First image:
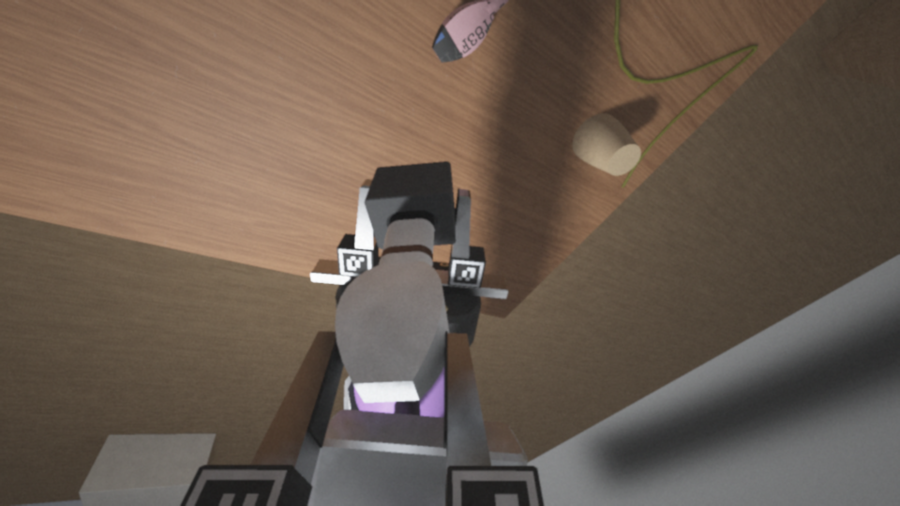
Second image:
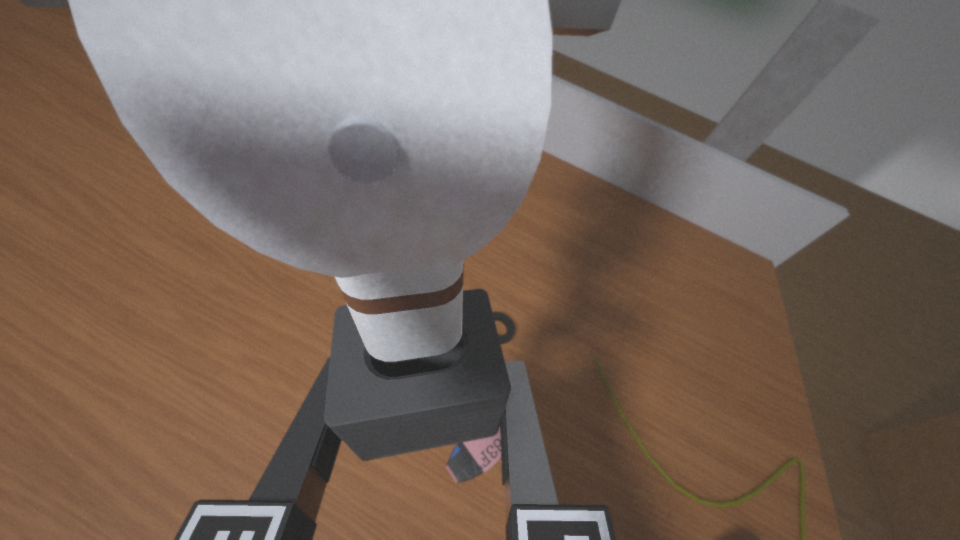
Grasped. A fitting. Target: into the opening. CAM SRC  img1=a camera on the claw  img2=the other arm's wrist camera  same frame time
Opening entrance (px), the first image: [412, 223]
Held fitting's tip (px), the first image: [411, 229]
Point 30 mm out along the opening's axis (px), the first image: [404, 276]
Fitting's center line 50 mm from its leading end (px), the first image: [395, 338]
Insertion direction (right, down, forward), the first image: [0.00, -0.66, 0.75]
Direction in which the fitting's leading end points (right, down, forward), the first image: [0.00, -0.66, 0.75]
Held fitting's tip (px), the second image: [414, 335]
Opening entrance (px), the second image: [417, 346]
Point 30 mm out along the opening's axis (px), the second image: [396, 239]
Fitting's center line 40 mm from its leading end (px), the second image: [376, 137]
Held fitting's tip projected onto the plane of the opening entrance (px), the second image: [416, 345]
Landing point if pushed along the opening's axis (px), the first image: [412, 223]
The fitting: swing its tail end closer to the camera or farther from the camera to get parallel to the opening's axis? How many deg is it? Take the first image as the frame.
0°
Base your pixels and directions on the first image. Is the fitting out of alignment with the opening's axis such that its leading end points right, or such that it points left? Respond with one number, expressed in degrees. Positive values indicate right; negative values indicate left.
0
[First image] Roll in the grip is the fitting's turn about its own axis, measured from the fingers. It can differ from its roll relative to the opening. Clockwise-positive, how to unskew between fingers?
+7°
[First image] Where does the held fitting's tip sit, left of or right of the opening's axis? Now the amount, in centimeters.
0.0 cm
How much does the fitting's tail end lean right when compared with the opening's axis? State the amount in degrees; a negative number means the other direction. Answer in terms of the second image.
0
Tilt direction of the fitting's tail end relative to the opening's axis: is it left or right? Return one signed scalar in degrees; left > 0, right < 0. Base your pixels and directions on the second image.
0
